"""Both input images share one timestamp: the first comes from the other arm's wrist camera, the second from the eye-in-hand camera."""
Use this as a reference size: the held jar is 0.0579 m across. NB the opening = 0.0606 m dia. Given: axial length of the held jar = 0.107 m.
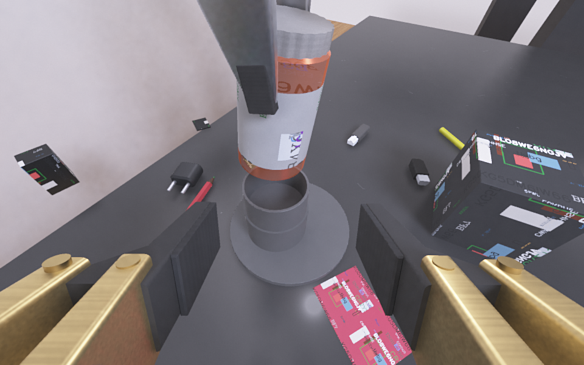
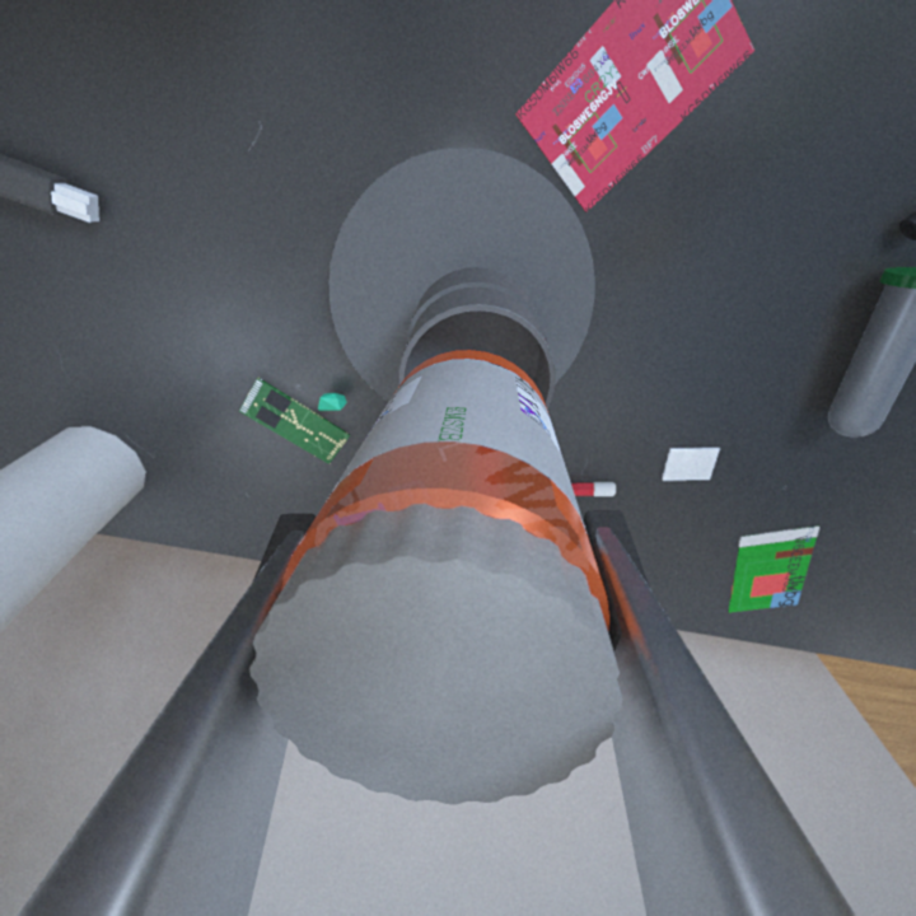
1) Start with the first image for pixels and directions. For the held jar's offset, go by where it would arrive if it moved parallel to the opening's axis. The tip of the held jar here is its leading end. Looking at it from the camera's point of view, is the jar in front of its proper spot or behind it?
behind
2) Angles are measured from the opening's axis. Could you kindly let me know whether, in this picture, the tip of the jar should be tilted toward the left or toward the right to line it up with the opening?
The tip should be tilted toward the right.
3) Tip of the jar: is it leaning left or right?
Left.
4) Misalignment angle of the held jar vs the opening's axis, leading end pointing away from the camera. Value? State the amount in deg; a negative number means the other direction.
-0.8
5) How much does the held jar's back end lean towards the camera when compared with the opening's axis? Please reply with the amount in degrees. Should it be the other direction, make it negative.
-0.8
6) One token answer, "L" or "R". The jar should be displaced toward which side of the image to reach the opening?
R
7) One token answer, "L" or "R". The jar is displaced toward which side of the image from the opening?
L
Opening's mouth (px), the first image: [275, 184]
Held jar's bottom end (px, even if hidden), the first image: [271, 158]
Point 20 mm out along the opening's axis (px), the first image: [275, 169]
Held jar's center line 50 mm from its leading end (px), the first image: [277, 107]
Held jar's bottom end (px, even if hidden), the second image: [467, 428]
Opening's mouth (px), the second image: [476, 385]
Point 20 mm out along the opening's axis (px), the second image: [477, 406]
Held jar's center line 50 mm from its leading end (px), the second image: [458, 501]
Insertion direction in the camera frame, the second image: [0.02, -0.53, 0.85]
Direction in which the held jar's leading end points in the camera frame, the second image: [0.07, -0.44, 0.89]
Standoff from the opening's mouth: 29 mm
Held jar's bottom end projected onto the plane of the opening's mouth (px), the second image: [467, 395]
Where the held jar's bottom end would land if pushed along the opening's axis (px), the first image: [272, 180]
